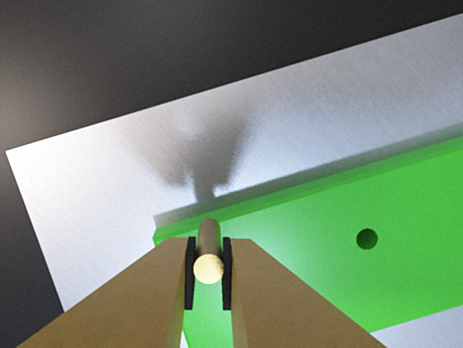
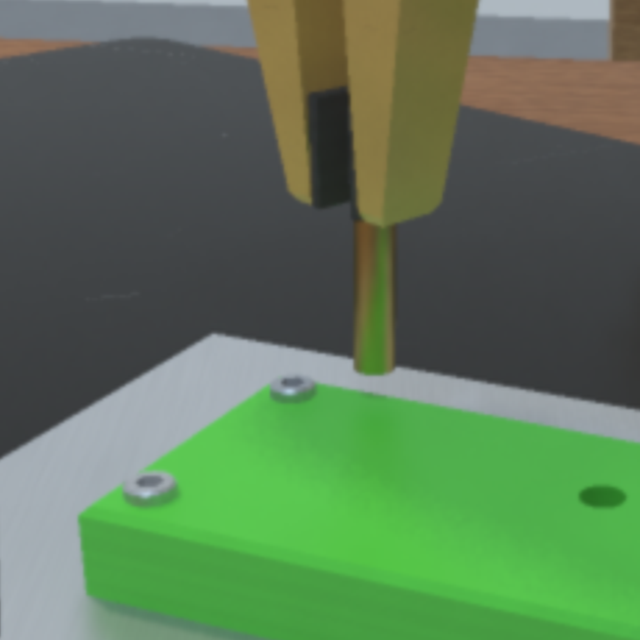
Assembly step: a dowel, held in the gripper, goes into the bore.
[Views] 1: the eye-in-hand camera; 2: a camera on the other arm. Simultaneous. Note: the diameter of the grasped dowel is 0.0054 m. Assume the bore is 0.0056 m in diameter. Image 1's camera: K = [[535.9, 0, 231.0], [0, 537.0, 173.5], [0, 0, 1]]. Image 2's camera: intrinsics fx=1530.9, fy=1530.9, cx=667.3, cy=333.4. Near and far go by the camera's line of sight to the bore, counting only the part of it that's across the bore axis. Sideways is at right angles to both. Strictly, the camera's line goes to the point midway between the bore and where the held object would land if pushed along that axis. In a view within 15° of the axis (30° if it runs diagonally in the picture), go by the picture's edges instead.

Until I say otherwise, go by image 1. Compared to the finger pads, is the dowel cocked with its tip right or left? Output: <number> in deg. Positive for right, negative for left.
0
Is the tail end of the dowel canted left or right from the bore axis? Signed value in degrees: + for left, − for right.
-1
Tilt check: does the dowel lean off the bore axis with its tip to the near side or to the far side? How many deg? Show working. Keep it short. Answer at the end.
Tip at (209, 228)
30 mm back along its center line: (208, 262)
If it were straight, that would be at (208, 268)
The difference has a component of 4.8 px to the near side
At about 5.2 px/mm, that's 4.8 / 5.2 = 0.9 mm
Its tail end leans asin(0.9 / 30) = 2° that way, so its tip points to the far side
Final answer: 2° to the far side
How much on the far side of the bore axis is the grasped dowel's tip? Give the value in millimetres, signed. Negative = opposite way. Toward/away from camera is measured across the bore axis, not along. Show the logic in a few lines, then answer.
Image 1: tip at (209, 228), bore at (367, 239)
Image 2: tip at (374, 368), bore at (602, 496)
Let g be the gap along the axis, d the offset away from image 1's camera, and s the offset to the right in image 1
s ≈ -32.8 mm
In image 1 it looks -28.3 mm out along the axis: 0.38 g + 0.88 d + 0.29 s = -28.3
In image 2 it looks 15.5 mm out along the axis: 0.88 g - 0.46 d - 0.05 s = 15.5
Solving: g = 3.7 mm, d = -23.0 mm
Final answer: -23.0
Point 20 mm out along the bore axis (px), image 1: (393, 263)
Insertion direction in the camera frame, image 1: [-0.03, -0.14, 0.99]
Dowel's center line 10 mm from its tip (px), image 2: (374, 294)
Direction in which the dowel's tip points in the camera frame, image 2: [-0.07, 0.94, 0.34]
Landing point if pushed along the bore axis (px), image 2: (374, 393)
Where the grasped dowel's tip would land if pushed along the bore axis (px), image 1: (209, 225)
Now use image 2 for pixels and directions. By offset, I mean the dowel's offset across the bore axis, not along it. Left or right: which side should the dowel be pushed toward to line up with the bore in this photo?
right
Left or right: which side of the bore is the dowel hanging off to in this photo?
left
